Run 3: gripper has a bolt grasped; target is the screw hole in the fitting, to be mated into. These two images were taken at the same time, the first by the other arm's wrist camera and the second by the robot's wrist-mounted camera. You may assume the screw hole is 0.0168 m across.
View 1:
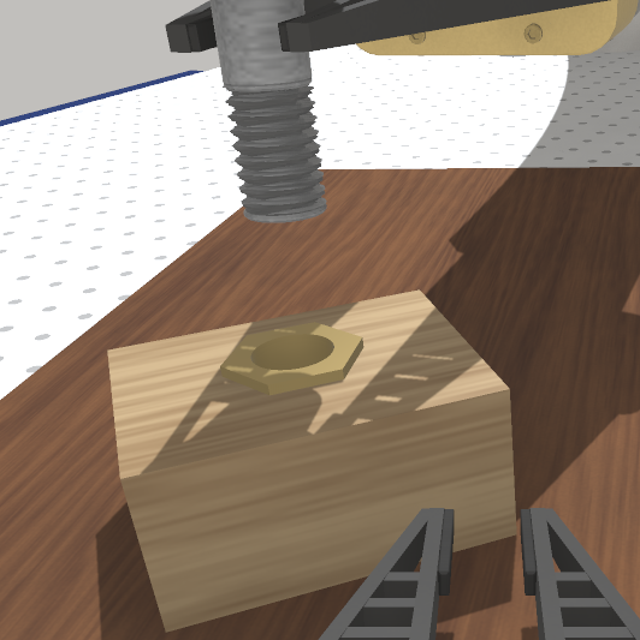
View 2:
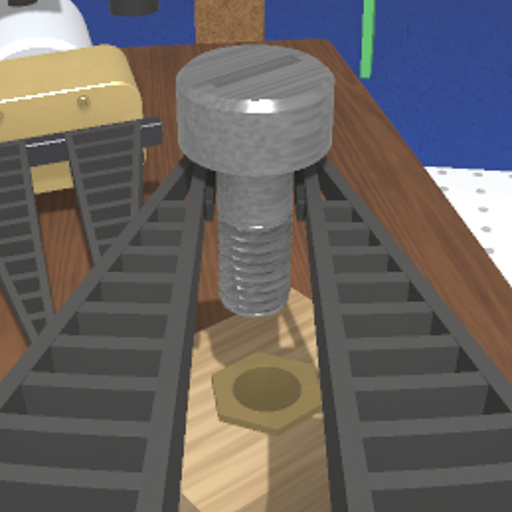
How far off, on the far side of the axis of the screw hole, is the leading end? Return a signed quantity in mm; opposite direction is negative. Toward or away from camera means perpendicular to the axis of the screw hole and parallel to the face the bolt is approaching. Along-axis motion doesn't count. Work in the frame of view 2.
-1.2
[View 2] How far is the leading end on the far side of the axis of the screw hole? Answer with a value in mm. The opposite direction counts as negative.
-1.2
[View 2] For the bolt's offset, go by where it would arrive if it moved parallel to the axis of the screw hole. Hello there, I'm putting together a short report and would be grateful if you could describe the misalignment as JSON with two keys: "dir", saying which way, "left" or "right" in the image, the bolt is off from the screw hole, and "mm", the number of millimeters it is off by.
{"dir": "left", "mm": 3.0}
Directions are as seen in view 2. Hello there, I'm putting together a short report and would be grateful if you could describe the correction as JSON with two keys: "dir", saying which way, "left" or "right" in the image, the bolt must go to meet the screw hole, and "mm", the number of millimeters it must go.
{"dir": "right", "mm": 3.0}
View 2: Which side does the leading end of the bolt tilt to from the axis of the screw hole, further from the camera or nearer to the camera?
Further
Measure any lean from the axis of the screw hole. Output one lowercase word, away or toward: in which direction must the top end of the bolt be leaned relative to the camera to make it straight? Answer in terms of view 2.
away
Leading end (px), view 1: [285, 212]
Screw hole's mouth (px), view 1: [292, 351]
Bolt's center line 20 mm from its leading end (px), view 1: [270, 101]
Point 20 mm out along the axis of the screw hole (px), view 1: [276, 257]
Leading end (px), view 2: [254, 296]
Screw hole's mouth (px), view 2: [266, 388]
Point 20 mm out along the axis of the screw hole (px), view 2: [267, 323]
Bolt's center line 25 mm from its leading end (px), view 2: [254, 201]
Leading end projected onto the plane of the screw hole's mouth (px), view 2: [254, 391]
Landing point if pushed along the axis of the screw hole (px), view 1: [308, 350]
